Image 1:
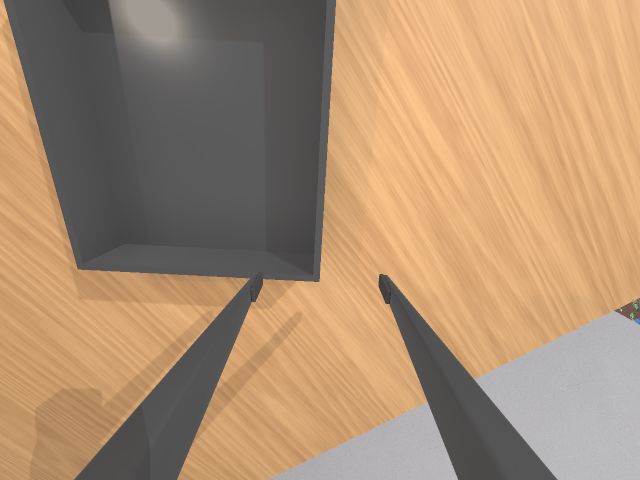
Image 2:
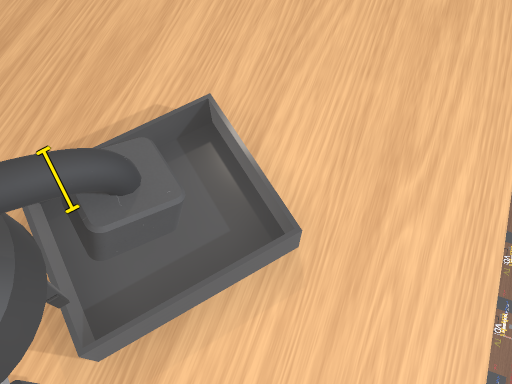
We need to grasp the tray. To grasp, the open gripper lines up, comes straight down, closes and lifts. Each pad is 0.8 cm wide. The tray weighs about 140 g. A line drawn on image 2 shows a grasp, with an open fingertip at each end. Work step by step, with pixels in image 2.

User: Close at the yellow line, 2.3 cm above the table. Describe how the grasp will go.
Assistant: Open fingertips: (43, 150) and (72, 208)
Way in: clear.
The fingers overlap it by 1.5 cm from their tips.
Width at the pads: 0.3 cm
Once gripped, the pads press on it head-on.
Weight: about 140 g
Center of mass: (160, 219), 9.0 cm horizontally from the middle of where it's gripped
The pads can hold that.
Answer: It's held firmly, and lifts cleanly.
